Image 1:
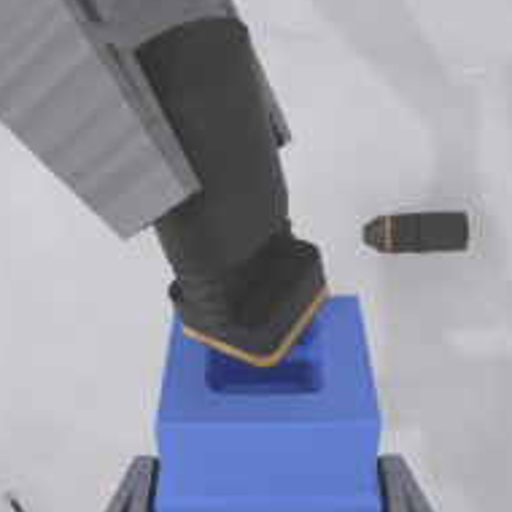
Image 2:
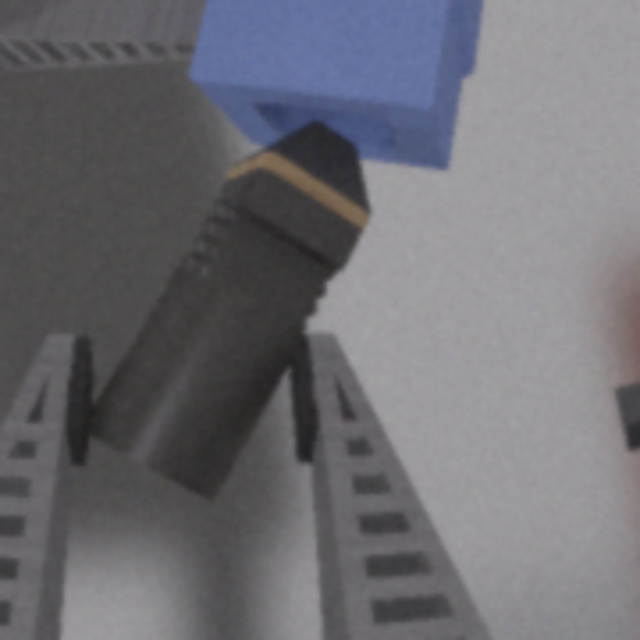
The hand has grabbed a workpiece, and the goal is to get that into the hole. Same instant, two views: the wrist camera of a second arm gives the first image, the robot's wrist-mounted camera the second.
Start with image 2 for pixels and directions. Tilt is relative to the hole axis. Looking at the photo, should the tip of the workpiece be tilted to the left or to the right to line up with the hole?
To the left.
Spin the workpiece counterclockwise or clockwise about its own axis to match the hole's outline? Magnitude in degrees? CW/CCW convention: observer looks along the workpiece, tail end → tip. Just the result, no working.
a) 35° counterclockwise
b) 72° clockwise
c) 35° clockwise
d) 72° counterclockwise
a
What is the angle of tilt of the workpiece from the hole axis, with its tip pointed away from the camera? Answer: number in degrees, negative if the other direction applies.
8
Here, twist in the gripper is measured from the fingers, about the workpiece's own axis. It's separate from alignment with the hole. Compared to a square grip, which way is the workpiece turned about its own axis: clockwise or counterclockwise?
clockwise
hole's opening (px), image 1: (267, 353)
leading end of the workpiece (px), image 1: (267, 346)
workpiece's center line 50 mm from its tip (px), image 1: (179, 72)
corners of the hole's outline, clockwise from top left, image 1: (215, 320), (319, 319), (326, 389), (208, 390)
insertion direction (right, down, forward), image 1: [0.02, 0.86, 0.51]
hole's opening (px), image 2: (329, 129)
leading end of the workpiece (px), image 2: (327, 137)
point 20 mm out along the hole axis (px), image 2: (300, 267)
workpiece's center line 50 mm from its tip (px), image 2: (153, 456)
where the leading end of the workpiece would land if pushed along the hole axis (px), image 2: (329, 129)
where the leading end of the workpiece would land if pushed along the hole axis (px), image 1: (267, 353)
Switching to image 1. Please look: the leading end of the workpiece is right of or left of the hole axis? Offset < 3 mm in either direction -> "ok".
ok
